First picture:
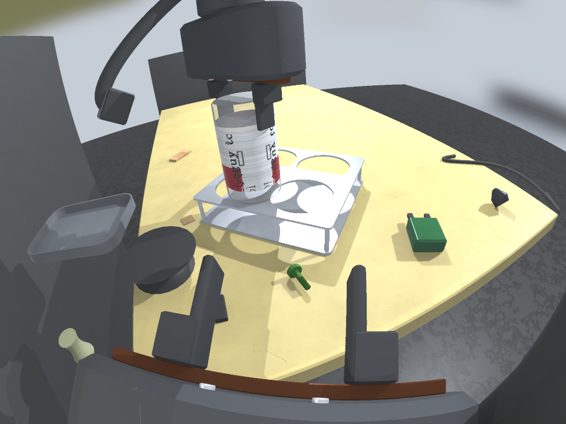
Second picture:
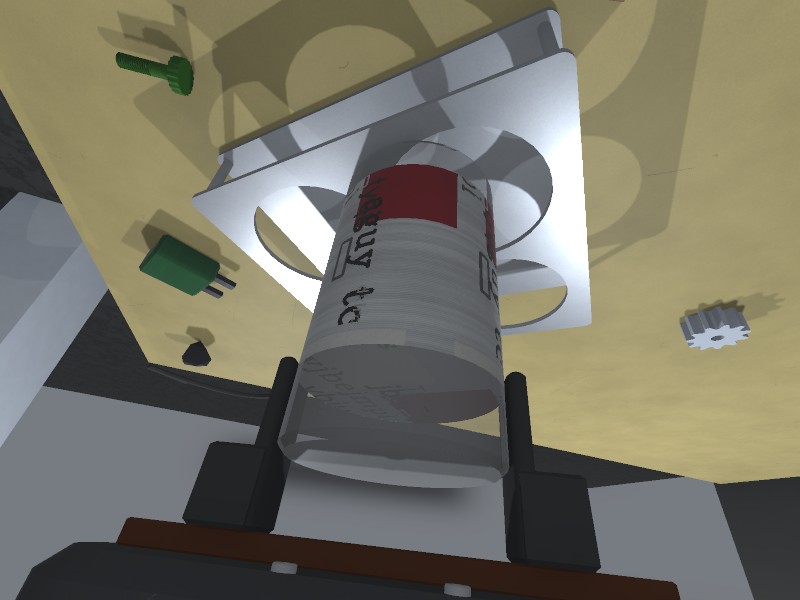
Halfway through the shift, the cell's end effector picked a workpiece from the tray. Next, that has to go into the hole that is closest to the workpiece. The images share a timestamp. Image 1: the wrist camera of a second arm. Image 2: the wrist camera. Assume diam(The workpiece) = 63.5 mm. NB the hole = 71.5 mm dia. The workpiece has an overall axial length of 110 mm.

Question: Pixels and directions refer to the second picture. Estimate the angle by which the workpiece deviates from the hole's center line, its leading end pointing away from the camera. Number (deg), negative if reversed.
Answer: 0

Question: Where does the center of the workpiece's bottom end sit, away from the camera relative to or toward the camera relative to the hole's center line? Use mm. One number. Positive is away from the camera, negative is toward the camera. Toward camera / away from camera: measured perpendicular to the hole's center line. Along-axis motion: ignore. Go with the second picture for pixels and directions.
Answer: 0.4

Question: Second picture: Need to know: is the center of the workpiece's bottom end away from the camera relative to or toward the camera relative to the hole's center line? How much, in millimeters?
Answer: away, 0.4 mm

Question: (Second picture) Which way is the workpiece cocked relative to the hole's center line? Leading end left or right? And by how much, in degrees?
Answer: 0°
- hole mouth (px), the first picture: (243, 184)
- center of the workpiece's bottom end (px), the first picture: (254, 189)
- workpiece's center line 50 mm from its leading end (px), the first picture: (248, 150)
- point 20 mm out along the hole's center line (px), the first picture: (241, 170)
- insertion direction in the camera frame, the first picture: [0.07, 0.81, 0.58]
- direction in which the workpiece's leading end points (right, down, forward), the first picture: [0.08, 0.81, 0.58]
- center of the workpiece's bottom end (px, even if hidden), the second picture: (419, 203)
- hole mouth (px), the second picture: (466, 203)
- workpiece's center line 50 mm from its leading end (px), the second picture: (409, 293)
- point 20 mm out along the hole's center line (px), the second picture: (466, 236)
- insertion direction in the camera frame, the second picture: [0.10, -0.82, 0.56]
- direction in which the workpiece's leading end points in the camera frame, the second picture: [0.10, -0.82, 0.57]
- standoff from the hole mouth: 0.3 mm
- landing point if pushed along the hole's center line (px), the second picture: (419, 203)
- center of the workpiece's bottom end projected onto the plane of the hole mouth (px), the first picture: (254, 189)
